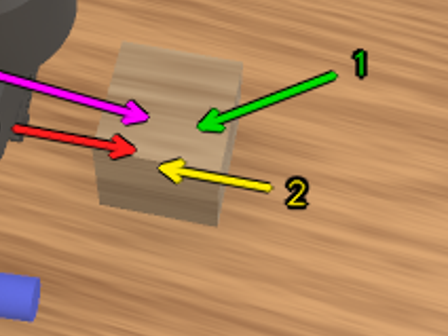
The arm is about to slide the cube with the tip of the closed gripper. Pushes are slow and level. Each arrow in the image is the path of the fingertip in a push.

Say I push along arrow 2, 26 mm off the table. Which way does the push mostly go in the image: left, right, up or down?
left

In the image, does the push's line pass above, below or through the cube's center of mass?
Below it

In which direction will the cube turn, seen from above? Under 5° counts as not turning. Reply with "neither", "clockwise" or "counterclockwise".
clockwise
